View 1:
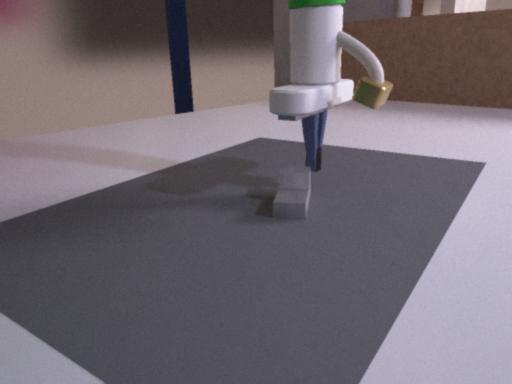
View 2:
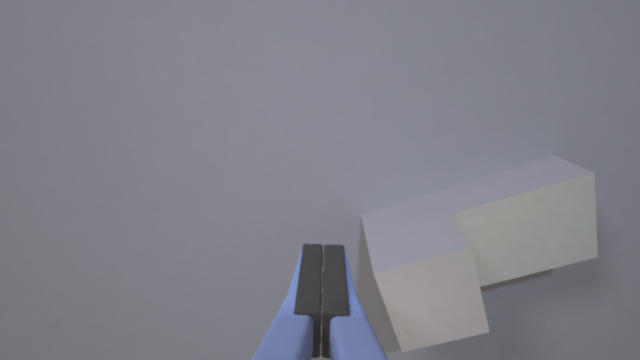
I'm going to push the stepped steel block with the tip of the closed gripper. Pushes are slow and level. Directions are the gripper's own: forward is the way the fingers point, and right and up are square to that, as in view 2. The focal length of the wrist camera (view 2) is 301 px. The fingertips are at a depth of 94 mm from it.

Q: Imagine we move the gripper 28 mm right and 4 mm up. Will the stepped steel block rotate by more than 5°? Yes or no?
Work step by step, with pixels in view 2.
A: The push goes from (323, 263) to (415, 255).
In view 2, it goes mostly right.
The center of mass is at (459, 247). Projected to the push's height, it's at (476, 271).
The push's line passes above the center of mass.
Pushing right, above the center of mass, turns it clockwise.
Answer: Yes

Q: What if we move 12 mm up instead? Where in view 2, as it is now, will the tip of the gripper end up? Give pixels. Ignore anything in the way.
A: (323, 231)

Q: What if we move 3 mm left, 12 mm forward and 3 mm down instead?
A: (314, 247)

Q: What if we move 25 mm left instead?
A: (243, 261)

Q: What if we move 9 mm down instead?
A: (323, 285)
